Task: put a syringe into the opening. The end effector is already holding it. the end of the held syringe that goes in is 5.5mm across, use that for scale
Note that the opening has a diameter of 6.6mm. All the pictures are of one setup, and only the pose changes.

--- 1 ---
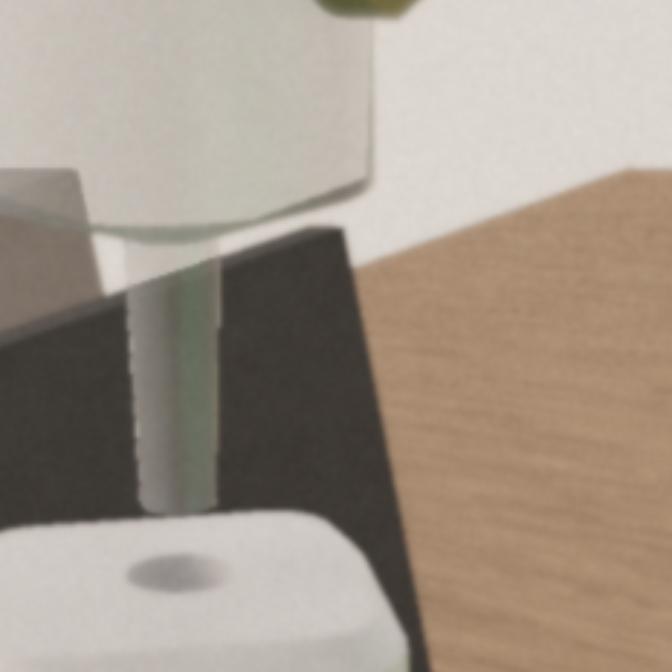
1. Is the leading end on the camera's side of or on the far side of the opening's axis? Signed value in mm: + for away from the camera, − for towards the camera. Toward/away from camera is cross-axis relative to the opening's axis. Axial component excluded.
0
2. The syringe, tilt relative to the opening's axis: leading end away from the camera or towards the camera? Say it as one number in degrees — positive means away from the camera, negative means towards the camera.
0
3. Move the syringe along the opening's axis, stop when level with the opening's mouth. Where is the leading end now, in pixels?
[180, 573]
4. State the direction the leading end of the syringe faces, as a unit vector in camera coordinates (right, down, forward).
[0.01, 0.97, 0.22]

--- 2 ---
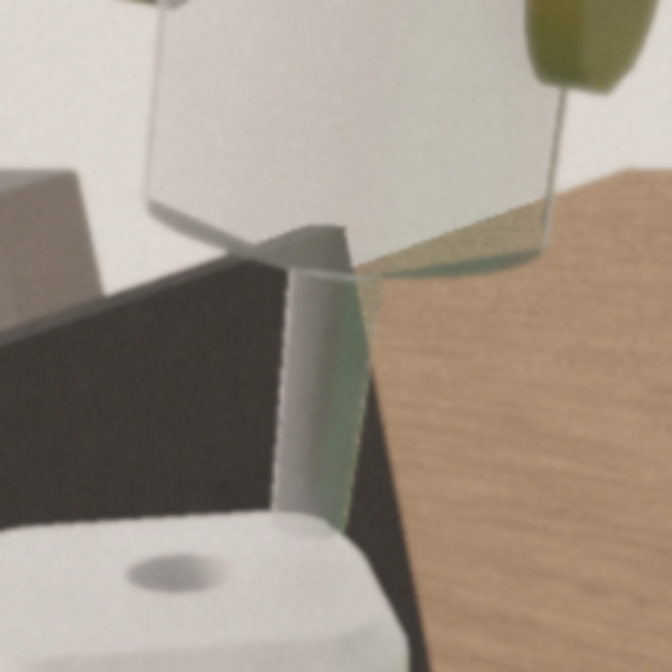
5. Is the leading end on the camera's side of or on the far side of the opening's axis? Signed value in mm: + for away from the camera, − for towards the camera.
1
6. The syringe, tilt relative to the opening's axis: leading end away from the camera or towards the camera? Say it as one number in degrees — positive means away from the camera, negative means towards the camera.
4
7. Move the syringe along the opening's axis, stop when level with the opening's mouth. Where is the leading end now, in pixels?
[308, 563]
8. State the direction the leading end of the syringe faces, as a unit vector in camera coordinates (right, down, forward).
[-0.11, 0.95, 0.28]

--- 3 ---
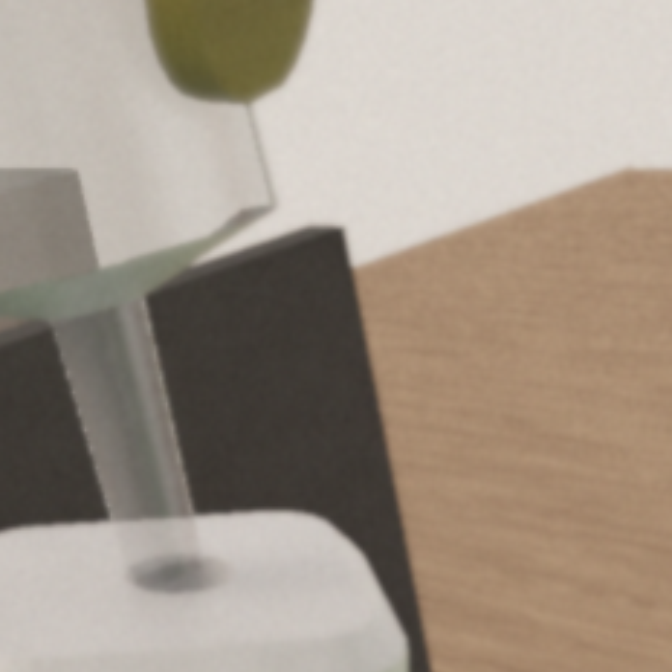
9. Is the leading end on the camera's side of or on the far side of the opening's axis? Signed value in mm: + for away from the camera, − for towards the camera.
-2
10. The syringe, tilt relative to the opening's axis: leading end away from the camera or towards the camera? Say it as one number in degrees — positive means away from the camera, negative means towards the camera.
-8
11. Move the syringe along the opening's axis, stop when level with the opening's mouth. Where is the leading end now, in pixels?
[167, 584]
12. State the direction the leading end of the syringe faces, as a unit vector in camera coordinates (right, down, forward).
[0.25, 0.96, 0.09]

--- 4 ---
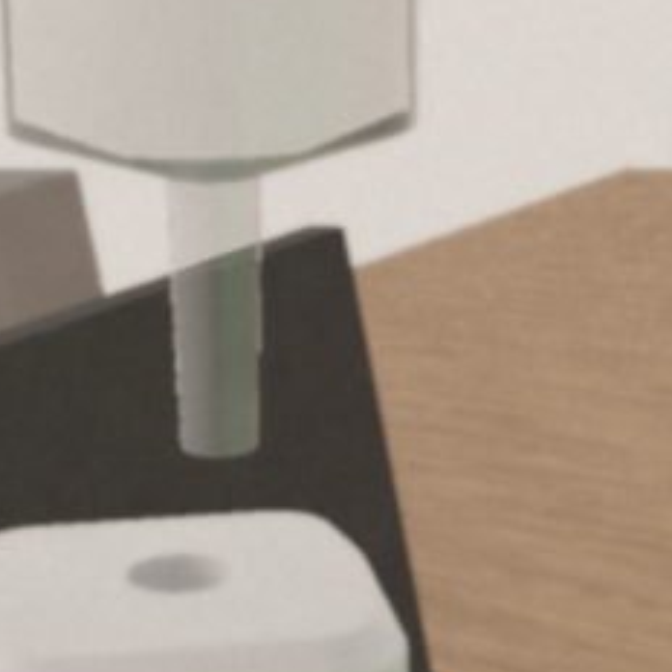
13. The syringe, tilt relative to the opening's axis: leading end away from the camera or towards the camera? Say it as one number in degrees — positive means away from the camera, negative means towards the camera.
0
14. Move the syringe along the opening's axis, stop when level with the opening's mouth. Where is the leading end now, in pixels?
[222, 572]
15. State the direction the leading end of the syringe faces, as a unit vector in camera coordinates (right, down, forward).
[0.01, 0.97, 0.22]

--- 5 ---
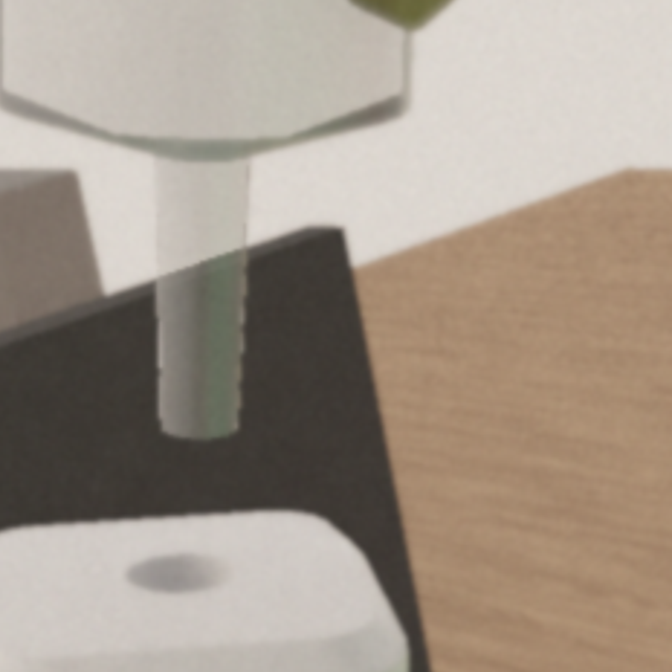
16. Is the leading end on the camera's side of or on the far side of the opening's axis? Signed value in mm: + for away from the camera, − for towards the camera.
-1
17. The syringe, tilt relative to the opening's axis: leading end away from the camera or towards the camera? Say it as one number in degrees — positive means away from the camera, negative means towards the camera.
1
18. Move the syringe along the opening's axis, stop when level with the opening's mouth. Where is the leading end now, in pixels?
[203, 577]
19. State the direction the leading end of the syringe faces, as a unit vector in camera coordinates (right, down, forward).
[-0.02, 0.97, 0.24]

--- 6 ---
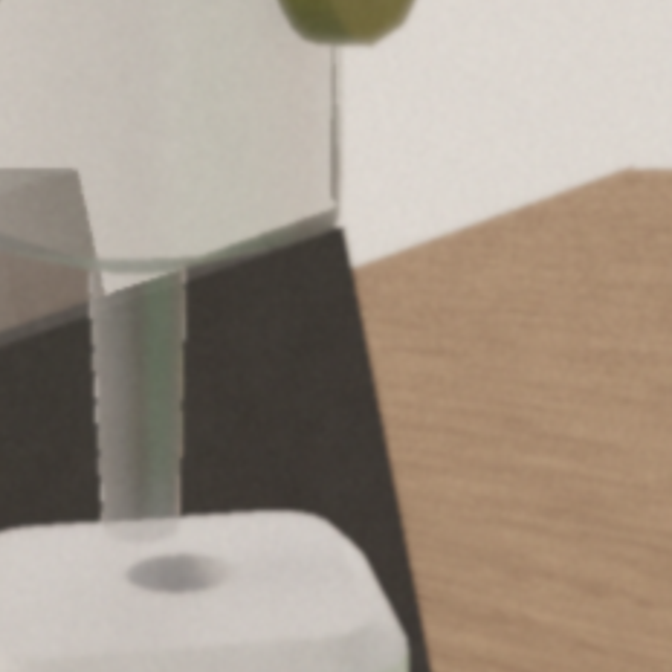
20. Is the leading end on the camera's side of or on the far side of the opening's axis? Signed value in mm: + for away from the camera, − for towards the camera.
0
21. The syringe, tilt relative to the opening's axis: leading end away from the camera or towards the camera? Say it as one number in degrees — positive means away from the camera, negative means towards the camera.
1
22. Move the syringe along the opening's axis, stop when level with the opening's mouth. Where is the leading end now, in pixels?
[142, 576]
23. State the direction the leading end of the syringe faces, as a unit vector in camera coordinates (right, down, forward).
[0.00, 0.97, 0.23]

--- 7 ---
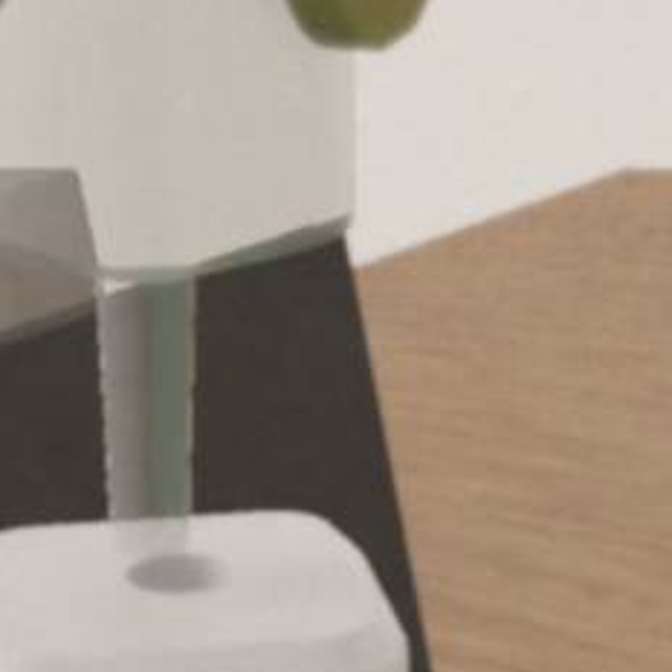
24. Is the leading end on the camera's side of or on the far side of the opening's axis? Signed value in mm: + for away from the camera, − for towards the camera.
-3
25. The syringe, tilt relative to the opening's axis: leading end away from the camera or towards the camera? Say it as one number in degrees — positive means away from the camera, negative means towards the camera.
0
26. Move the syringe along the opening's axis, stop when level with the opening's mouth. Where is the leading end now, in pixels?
[151, 591]
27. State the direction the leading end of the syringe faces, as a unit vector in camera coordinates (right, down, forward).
[0.00, 0.97, 0.23]

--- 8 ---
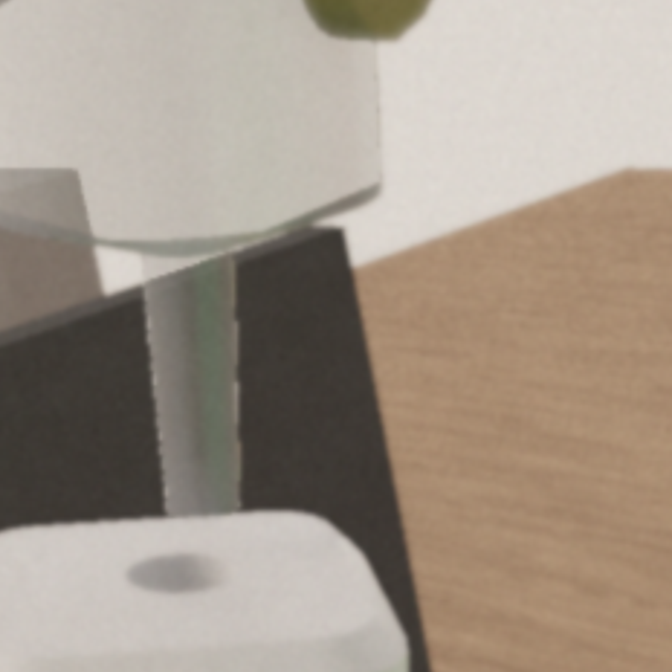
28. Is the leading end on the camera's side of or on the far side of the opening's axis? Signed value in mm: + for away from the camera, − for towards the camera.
3
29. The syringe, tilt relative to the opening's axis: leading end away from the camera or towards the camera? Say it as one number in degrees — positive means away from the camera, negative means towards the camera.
0
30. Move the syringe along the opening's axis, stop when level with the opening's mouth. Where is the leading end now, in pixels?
[204, 554]
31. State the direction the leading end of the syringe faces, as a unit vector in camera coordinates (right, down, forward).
[0.05, 0.97, 0.22]
